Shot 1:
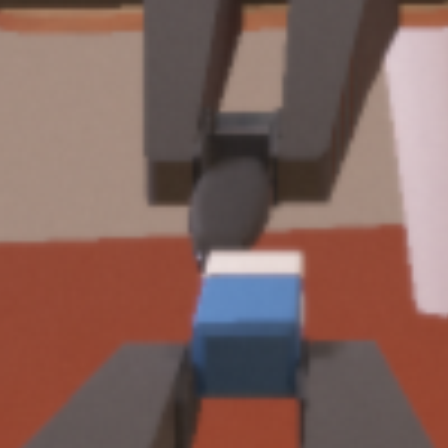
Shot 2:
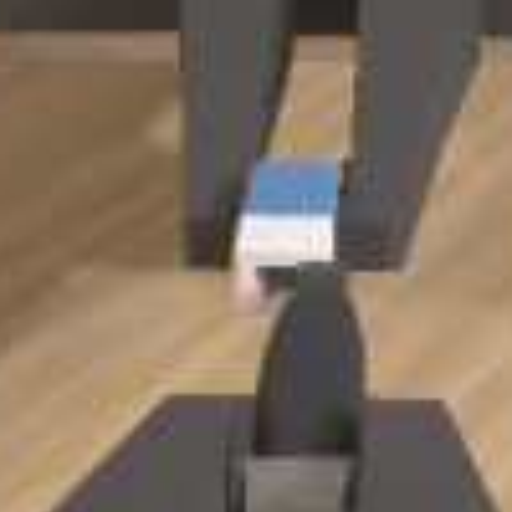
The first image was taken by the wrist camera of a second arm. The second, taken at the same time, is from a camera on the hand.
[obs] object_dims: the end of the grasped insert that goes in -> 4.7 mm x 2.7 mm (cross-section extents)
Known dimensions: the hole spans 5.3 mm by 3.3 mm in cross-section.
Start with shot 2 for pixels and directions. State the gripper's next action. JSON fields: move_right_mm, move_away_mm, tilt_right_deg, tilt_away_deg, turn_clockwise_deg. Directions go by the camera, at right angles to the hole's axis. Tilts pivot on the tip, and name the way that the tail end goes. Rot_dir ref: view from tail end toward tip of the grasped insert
{"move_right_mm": -3.8, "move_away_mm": 2.3, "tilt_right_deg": 0, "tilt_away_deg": 0, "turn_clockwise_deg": 0}
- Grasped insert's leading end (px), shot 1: [215, 265]
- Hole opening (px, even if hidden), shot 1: [257, 286]
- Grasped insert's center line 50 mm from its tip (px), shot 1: [243, 158]
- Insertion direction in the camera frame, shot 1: [-0.01, 0.19, -0.98]
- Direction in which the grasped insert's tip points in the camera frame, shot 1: [-0.01, 0.19, -0.98]
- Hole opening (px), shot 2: [282, 282]
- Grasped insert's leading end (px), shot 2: [324, 268]
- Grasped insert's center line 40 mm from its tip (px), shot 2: [301, 475]
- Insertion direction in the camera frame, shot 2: [0.00, -0.36, 0.93]
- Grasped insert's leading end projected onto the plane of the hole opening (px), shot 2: [325, 264]
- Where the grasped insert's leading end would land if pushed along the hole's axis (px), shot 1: [215, 268]
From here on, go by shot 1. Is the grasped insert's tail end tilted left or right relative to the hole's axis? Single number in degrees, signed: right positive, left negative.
0
